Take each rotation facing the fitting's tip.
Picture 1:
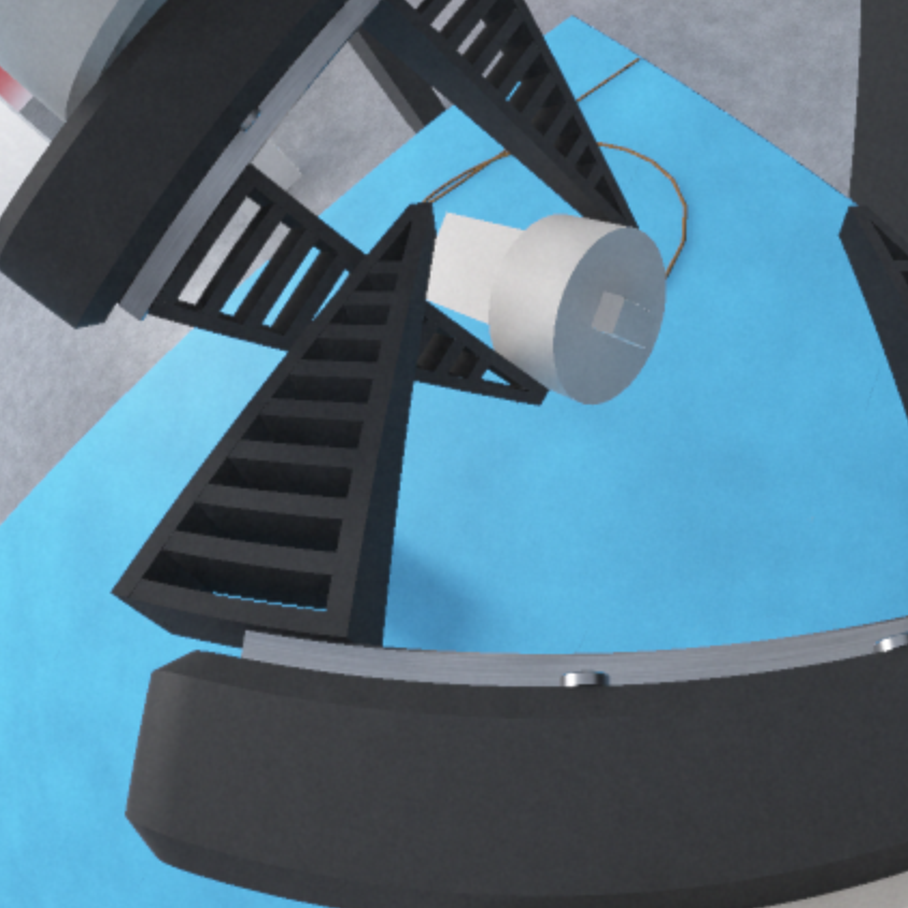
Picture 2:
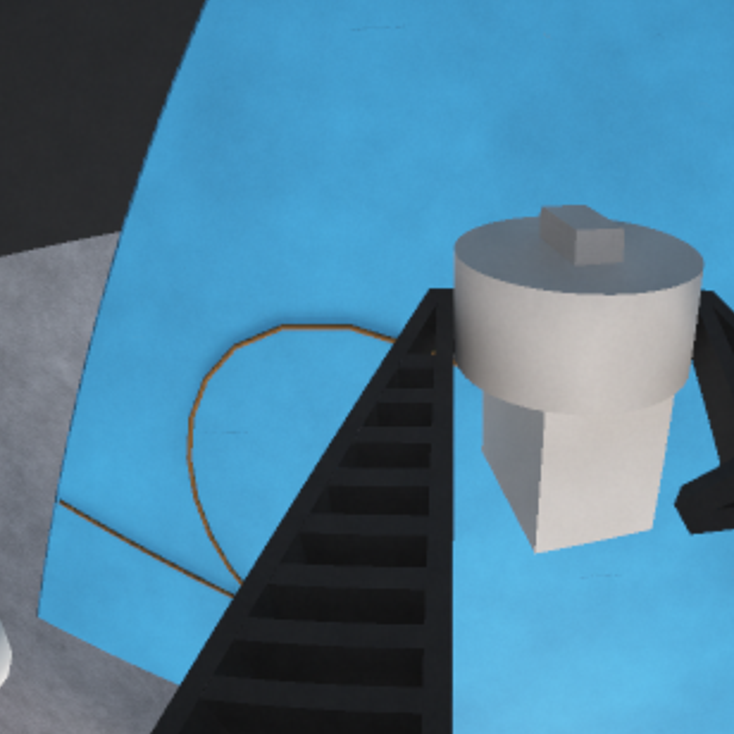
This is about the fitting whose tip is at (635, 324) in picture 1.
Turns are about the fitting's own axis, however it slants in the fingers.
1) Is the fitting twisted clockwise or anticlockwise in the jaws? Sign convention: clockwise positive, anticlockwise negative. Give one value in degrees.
-14
